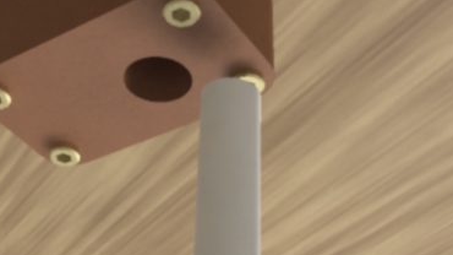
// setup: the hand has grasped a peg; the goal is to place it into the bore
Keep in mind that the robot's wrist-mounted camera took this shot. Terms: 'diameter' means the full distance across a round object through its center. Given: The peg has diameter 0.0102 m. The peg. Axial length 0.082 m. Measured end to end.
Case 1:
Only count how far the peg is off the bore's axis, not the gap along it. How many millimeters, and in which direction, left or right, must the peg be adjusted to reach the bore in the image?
13.0 mm, left
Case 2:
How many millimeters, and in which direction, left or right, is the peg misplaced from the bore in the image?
13.0 mm, right
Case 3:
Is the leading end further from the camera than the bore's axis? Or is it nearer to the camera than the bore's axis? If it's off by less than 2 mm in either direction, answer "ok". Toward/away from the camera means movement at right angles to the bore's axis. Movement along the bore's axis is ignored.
Nearer
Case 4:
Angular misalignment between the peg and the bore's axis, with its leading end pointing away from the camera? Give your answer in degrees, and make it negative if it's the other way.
-5
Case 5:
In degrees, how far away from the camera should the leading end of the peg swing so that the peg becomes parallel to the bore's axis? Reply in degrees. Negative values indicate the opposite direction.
5
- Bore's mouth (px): [157, 80]
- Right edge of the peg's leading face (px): [260, 97]
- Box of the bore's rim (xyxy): [123, 56, 192, 102]
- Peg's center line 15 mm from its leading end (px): [228, 170]
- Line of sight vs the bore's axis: 49°
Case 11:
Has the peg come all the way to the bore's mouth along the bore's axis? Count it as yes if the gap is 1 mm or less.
No
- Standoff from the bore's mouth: 7.2 mm
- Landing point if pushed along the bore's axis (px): [231, 64]
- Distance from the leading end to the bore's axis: 14.0 mm
